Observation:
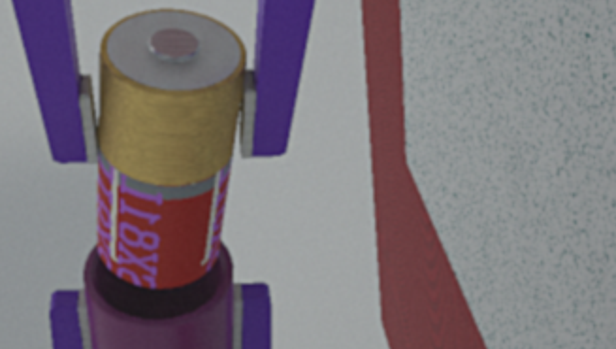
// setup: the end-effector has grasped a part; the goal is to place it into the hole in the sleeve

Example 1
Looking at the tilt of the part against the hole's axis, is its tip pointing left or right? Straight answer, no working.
Left
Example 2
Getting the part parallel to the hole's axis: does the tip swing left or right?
Right
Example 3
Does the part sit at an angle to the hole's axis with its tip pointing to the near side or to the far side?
Far side
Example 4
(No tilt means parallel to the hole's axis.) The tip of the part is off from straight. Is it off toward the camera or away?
away
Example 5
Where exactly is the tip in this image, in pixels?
(158, 240)
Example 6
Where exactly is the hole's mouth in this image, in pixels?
(158, 267)
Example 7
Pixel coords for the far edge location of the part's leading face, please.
(156, 196)
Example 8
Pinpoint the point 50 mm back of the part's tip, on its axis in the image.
(173, 48)
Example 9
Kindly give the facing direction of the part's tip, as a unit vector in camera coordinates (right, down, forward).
[-0.07, 0.76, 0.65]
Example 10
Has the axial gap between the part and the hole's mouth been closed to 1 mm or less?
No
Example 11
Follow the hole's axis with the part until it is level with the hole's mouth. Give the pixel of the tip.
(159, 266)
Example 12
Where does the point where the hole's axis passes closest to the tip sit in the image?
(157, 242)
